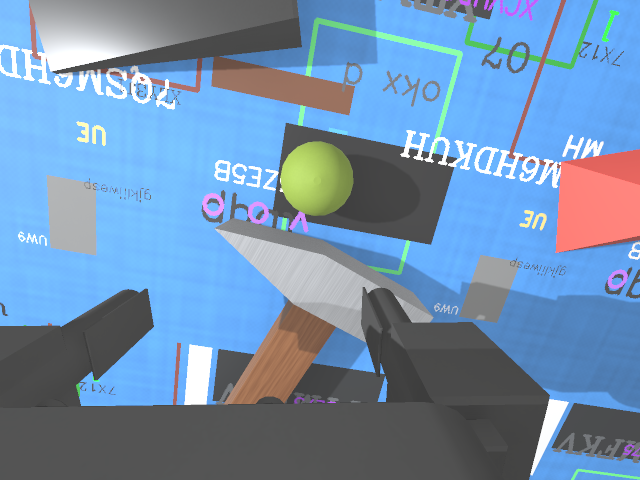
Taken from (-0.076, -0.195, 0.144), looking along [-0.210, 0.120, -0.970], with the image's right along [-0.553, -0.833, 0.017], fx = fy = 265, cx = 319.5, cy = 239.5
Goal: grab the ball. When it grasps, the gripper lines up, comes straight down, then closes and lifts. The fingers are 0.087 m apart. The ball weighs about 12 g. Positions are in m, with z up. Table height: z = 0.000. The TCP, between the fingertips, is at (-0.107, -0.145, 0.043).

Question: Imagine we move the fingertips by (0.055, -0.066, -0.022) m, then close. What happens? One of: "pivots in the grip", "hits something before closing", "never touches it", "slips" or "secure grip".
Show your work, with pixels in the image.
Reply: Open fingertips: (210, 103) and (417, 104)
Their height above the table: 0.021 m
Way in: clear.
Between the pads: nothing. They close 0.006 m to the side of it.
Answer: never touches it
